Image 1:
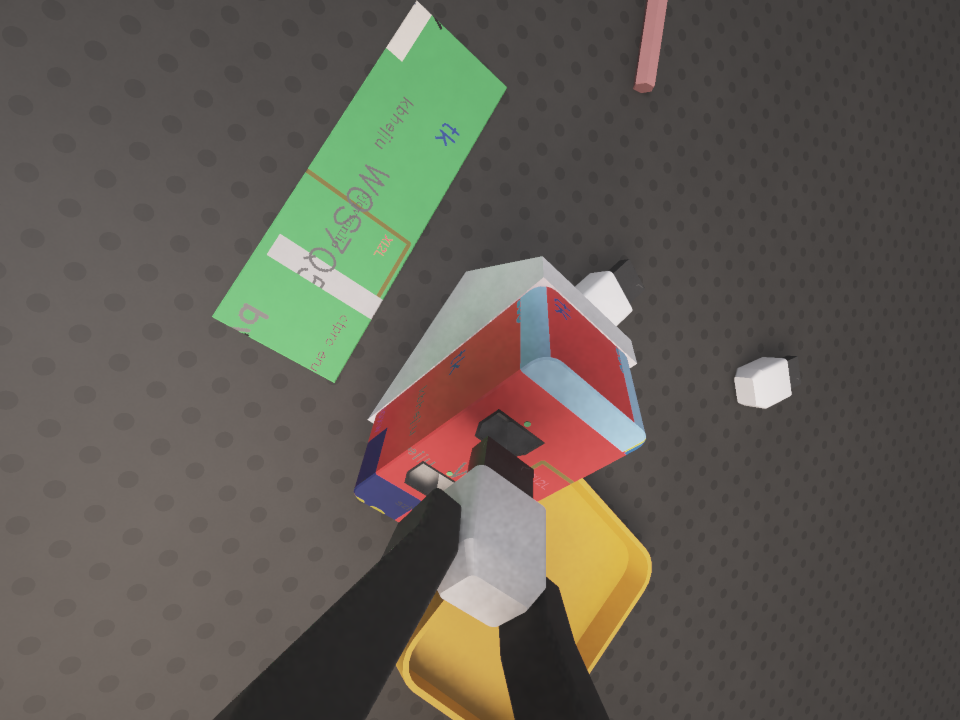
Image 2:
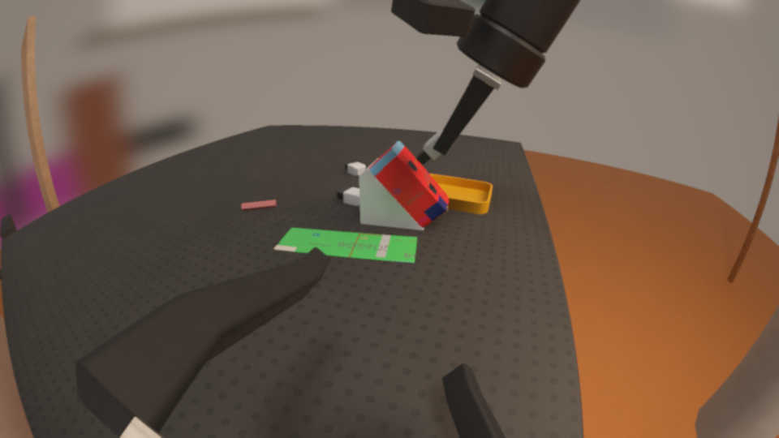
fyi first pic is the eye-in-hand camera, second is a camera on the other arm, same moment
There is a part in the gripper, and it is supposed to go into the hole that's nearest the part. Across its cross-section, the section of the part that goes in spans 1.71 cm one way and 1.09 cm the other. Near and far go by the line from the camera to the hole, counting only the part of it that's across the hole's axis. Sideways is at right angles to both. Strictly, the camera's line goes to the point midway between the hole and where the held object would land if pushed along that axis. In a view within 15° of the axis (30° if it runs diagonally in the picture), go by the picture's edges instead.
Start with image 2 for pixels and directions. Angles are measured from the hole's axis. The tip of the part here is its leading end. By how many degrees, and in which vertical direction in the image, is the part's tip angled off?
2° down
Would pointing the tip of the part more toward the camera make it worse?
No
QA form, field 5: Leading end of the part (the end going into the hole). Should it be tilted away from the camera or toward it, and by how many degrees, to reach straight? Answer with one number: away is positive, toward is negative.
-6°
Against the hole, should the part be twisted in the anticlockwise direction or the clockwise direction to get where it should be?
clockwise
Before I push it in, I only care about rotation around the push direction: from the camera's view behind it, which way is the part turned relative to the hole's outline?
Counterclockwise
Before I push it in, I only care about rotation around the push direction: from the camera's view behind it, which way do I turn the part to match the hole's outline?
Clockwise
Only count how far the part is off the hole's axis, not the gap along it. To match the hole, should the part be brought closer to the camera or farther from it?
Farther
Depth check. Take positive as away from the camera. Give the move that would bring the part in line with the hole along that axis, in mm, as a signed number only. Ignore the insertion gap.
+3.5
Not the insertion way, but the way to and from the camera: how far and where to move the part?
3.5 mm farther from the camera
